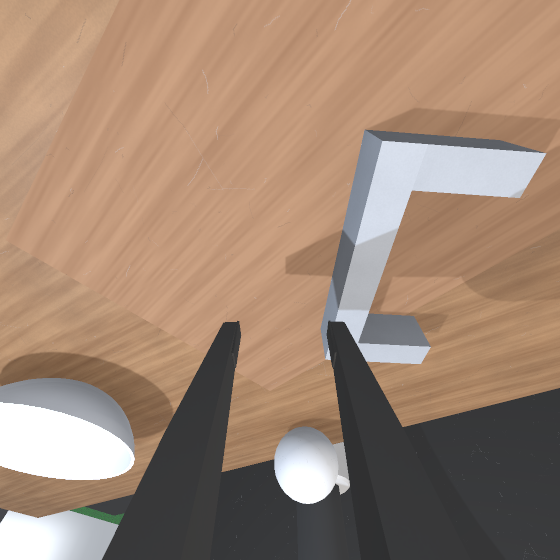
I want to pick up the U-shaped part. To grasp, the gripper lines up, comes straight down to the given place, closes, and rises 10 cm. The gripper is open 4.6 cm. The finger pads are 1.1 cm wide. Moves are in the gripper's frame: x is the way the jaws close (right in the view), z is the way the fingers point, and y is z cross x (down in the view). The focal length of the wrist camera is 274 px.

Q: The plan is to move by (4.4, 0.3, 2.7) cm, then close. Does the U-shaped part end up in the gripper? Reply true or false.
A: true
